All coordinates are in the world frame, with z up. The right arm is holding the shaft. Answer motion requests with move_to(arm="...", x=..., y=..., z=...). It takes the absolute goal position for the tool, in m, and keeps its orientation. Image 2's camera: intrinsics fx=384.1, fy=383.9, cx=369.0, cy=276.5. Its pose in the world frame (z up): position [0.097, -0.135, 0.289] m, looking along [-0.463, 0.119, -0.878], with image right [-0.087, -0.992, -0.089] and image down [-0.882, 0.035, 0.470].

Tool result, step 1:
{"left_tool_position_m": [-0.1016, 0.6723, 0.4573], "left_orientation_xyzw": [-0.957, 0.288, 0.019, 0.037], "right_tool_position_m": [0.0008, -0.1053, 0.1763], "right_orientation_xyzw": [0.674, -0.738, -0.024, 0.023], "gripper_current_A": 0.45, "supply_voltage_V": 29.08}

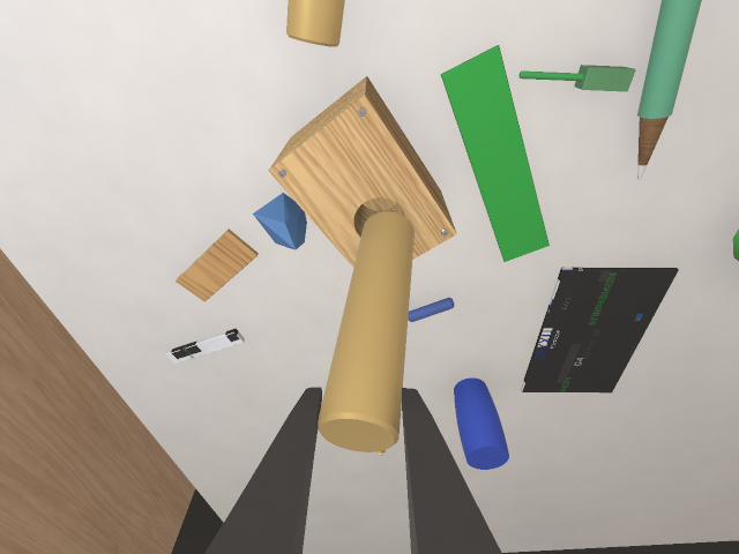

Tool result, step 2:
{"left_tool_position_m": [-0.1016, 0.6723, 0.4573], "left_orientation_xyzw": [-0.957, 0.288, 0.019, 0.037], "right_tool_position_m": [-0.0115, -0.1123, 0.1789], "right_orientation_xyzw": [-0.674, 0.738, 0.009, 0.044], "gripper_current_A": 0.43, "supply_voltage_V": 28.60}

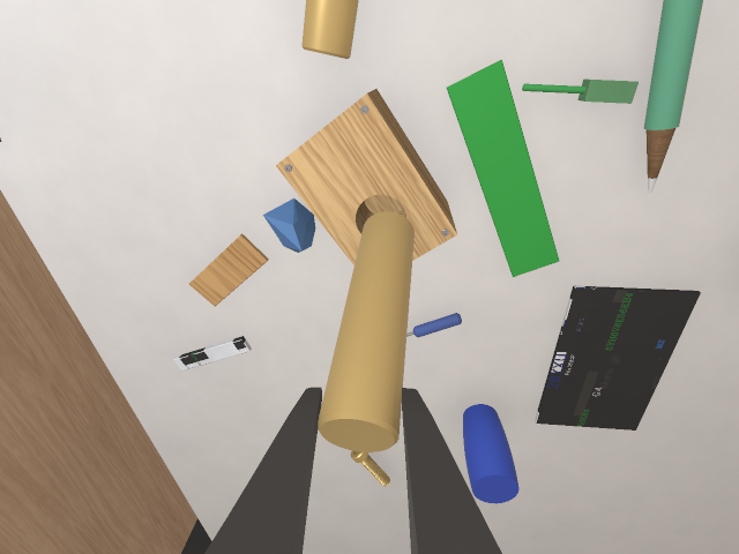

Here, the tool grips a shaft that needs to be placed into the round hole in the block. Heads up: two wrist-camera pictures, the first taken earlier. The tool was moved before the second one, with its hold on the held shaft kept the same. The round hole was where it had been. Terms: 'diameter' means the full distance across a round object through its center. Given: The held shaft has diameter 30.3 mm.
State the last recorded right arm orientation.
[-0.674, 0.738, 0.009, 0.044]

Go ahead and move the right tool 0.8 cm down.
move_to(arm="right", x=-0.0115, y=-0.1123, z=0.1709)
